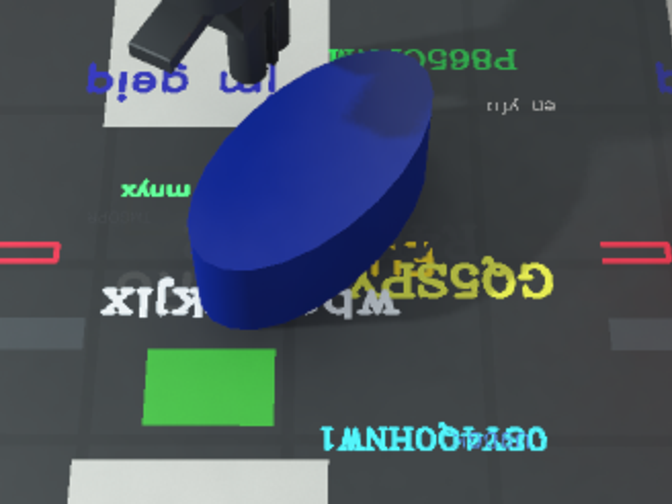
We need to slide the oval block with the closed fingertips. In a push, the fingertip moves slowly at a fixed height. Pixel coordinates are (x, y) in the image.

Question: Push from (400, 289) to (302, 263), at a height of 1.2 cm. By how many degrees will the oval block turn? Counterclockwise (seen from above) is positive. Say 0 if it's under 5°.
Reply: -22
